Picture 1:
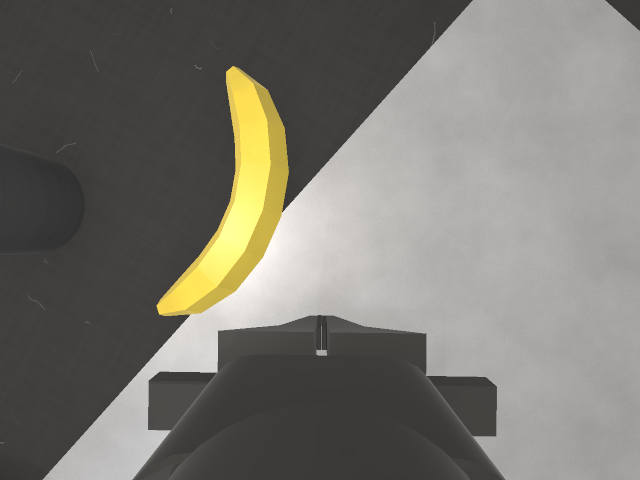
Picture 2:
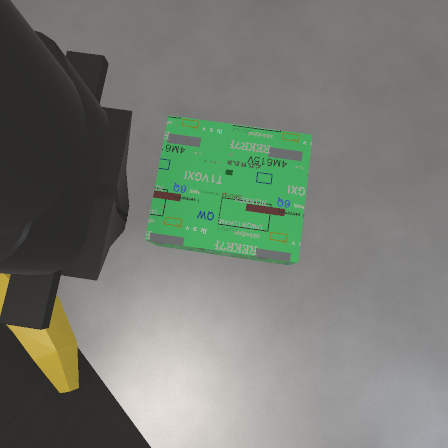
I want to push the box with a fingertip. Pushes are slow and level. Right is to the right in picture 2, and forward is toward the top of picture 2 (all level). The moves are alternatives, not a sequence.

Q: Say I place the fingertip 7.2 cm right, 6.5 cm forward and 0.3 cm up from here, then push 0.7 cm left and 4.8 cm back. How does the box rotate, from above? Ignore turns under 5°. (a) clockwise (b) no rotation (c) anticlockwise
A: b

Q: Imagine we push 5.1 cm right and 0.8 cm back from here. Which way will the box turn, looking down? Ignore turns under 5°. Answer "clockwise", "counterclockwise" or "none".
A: counterclockwise

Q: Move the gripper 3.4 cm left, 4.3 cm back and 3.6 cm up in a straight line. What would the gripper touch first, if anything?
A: Nothing

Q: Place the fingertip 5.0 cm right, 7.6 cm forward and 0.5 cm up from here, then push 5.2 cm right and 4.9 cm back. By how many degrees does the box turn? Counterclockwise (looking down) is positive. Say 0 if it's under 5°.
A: -25

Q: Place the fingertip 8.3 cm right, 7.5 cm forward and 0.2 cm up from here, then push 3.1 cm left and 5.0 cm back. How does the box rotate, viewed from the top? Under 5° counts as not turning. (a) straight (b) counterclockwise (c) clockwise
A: b

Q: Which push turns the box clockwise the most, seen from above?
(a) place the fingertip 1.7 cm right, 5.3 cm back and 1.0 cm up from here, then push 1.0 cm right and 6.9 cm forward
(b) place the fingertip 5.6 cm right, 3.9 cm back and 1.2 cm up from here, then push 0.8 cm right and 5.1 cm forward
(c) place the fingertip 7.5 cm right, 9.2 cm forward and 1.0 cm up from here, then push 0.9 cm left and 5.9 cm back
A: (a)

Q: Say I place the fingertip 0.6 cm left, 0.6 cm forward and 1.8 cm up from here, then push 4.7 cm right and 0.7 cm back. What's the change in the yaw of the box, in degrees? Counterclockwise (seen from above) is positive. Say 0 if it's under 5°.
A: 7

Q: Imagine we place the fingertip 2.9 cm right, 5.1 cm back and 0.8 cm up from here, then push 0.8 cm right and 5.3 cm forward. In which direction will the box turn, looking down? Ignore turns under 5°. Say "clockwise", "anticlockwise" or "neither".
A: clockwise
